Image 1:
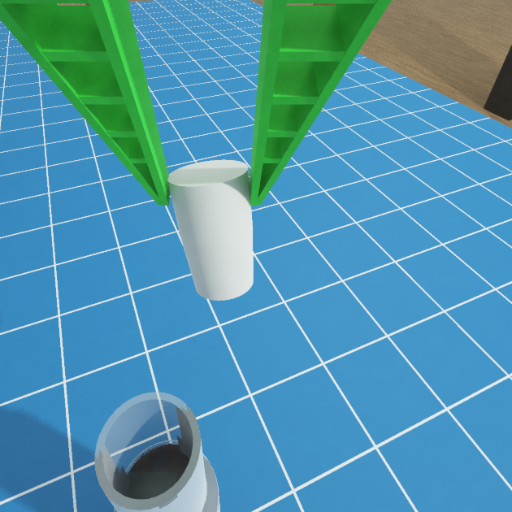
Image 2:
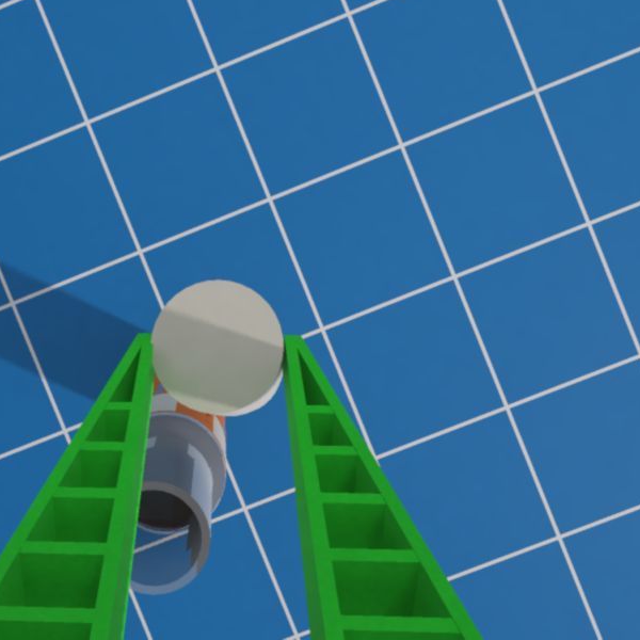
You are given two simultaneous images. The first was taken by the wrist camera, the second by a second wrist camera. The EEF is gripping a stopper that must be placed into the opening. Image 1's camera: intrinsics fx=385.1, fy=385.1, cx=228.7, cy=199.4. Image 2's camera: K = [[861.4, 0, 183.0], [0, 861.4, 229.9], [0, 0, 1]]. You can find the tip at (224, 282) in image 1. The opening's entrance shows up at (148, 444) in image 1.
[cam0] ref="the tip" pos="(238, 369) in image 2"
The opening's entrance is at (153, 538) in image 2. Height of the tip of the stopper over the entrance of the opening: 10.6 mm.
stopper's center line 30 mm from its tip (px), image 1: (208, 179)
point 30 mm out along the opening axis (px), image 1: (125, 377)
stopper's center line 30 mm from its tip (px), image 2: (217, 347)
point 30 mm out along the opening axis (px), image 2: (138, 609)
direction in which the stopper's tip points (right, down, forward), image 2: [0.16, 0.26, 0.95]
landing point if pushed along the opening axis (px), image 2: (236, 358)
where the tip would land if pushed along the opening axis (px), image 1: (224, 305)
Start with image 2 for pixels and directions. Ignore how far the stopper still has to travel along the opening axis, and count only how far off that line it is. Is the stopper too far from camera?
No
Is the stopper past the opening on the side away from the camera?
No
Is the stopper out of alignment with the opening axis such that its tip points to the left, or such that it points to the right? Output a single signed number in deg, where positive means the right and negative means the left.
9
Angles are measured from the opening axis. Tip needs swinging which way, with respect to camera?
Toward the camera.
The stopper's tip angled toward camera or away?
away
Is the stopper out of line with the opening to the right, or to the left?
right
